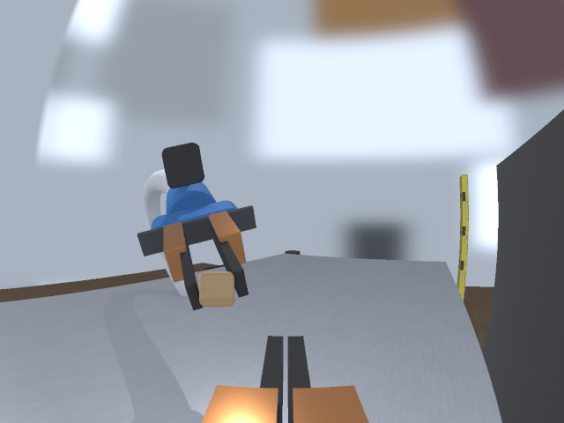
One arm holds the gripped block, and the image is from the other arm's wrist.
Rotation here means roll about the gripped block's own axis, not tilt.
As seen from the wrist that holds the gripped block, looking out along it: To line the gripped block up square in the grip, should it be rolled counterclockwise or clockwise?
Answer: clockwise

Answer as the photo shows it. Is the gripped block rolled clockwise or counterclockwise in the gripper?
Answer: clockwise

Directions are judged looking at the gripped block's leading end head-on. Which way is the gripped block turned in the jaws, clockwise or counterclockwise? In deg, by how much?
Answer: clockwise, 15°
